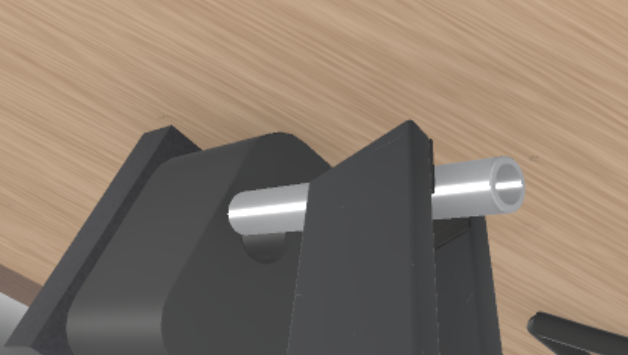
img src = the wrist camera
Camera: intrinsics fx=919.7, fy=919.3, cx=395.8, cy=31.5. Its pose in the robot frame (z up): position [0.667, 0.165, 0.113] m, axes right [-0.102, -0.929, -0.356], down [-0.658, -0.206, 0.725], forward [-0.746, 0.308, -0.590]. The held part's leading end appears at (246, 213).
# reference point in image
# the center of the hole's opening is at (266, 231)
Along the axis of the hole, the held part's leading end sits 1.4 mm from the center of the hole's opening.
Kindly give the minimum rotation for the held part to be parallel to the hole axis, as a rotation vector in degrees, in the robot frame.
[0, 0, 2]
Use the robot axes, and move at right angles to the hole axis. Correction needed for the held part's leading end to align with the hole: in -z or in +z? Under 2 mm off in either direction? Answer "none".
none
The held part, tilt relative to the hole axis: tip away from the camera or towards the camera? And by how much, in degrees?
towards, 1 deg
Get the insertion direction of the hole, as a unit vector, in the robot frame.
[-0.60, 0.80, 0.00]
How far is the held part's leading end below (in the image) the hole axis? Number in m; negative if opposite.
-0.0045
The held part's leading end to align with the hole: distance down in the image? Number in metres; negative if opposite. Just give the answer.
0.0045
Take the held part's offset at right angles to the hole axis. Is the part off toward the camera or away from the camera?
toward the camera
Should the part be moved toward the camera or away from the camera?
away from the camera
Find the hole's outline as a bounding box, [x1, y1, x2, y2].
[244, 204, 287, 258]
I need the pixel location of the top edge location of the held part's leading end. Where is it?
(244, 191)
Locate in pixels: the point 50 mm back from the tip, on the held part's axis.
(411, 194)
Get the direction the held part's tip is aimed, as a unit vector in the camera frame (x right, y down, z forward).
[-0.70, 0.20, 0.68]
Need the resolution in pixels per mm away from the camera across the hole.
3.7
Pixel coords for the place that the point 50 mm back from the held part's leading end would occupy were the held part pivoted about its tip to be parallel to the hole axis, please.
(406, 187)
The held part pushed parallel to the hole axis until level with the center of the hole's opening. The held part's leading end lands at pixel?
(242, 213)
